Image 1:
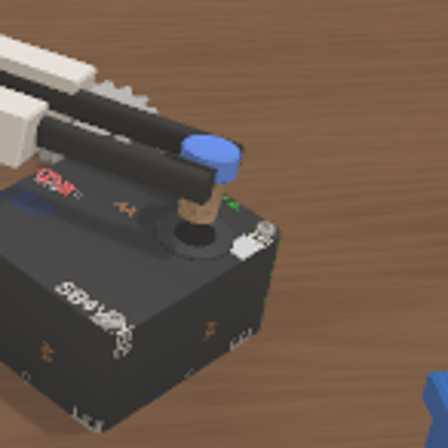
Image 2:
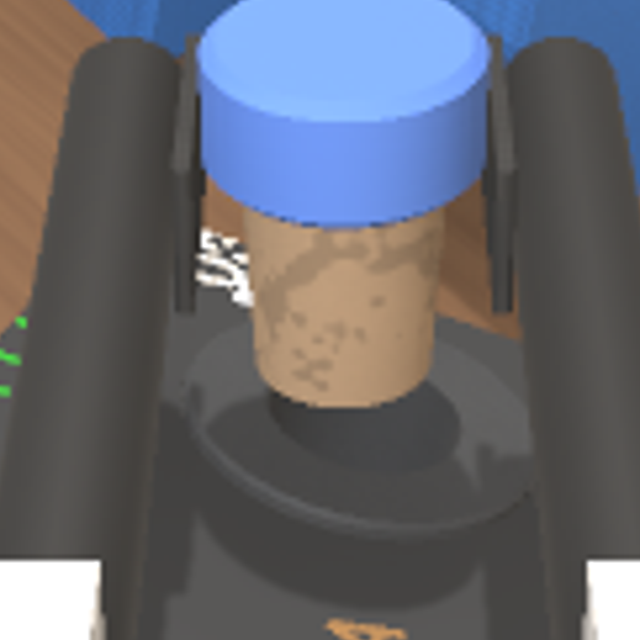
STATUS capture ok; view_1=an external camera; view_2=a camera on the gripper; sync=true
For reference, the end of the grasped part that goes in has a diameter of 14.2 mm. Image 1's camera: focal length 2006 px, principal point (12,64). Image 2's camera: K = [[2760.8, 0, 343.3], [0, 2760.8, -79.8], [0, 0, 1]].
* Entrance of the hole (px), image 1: (195,233)
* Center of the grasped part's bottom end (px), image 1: (196,215)
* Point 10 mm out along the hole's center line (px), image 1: (199,210)
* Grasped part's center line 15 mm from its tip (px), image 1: (205,175)
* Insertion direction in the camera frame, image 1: [-0.10, 0.83, 0.55]
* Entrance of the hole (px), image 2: (364,411)
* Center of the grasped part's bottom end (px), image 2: (343,356)
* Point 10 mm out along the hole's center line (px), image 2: (392,298)
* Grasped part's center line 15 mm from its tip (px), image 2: (343,177)
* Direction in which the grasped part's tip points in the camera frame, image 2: [0.00, 0.90, 0.43]
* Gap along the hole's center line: 5.4 mm
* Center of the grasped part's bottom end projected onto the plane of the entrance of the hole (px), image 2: (329,417)
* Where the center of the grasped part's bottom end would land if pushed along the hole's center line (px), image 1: (194,227)

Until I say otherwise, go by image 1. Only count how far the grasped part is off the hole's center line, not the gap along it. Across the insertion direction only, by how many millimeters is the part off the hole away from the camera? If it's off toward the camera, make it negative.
+3.0 mm

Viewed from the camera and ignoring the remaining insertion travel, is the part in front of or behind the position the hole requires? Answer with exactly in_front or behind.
behind

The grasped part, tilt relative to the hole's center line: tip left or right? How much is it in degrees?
1.7° left

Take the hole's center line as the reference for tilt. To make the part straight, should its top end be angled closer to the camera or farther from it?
It should be angled closer to the camera.
